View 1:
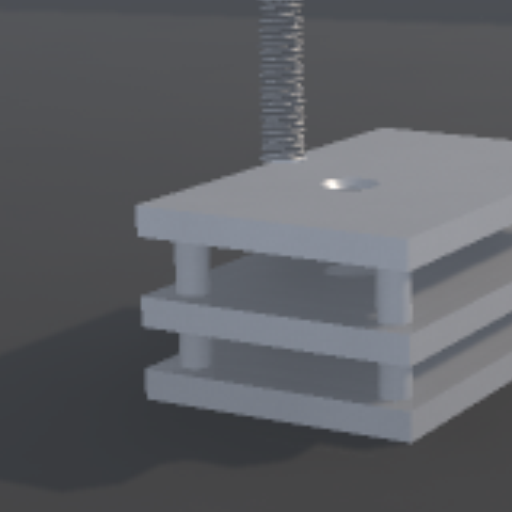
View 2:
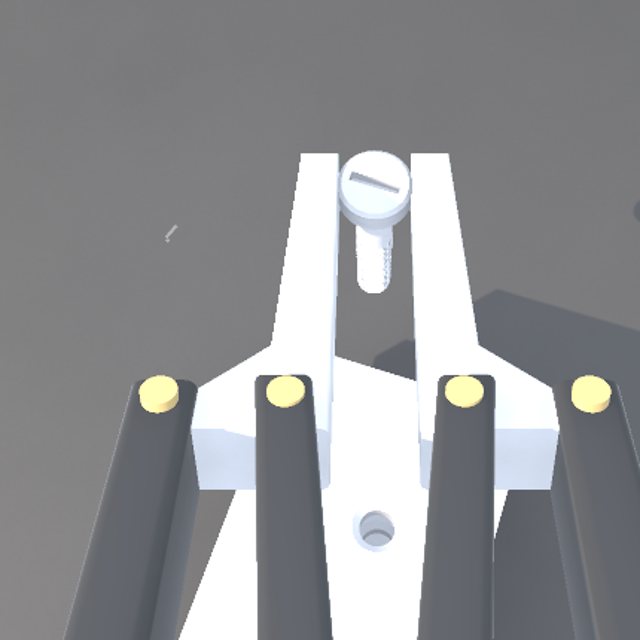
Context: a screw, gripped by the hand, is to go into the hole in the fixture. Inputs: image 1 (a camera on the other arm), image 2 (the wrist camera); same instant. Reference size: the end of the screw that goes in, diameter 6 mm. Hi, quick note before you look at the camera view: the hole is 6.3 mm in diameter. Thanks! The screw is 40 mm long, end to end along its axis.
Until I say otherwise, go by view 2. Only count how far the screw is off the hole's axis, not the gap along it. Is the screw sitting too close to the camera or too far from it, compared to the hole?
Too far

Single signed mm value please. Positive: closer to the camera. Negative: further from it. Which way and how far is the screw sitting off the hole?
-42

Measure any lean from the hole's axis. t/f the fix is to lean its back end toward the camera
false

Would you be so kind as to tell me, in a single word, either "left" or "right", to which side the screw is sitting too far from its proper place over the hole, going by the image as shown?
left

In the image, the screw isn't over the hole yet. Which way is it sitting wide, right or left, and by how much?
Left, 1 mm
